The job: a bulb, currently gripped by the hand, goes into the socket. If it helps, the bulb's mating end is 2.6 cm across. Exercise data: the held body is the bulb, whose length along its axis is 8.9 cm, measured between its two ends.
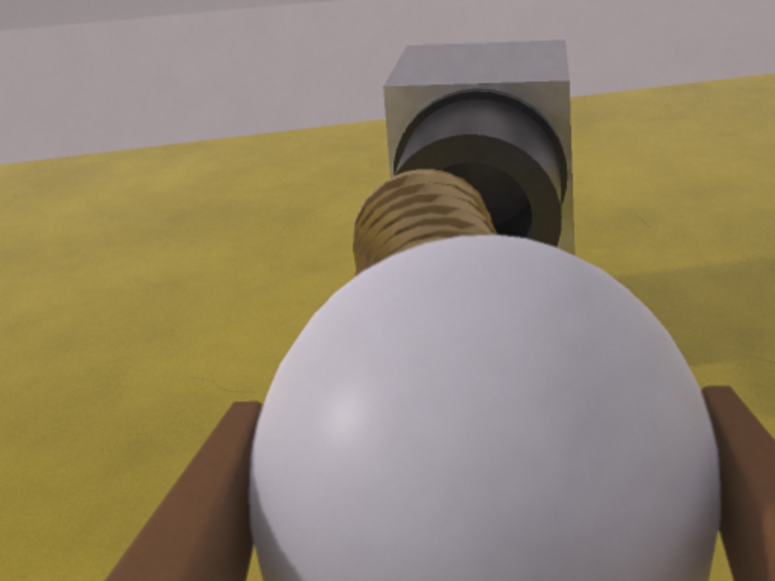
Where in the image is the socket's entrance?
(472, 219)

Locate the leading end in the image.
(420, 227)

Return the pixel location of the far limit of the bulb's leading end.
(407, 281)

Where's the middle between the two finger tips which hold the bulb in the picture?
(482, 428)

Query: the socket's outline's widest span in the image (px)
120 px

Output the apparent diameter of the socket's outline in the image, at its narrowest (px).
111 px

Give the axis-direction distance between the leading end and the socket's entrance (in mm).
38 mm

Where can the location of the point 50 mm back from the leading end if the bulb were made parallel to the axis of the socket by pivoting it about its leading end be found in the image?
(374, 383)

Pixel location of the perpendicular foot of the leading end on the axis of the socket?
(458, 302)

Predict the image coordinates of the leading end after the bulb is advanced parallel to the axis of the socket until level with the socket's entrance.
(440, 156)

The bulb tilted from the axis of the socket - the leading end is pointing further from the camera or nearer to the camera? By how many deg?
nearer, 3°

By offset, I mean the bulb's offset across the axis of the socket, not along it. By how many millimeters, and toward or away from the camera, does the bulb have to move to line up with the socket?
13 mm away from the camera.

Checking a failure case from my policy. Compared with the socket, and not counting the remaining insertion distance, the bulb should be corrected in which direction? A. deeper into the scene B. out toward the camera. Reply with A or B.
A

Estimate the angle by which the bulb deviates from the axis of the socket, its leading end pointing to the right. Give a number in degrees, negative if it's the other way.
-16

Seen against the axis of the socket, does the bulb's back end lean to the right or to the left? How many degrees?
right, 16°

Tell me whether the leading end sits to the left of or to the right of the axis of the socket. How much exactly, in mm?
left, 10 mm
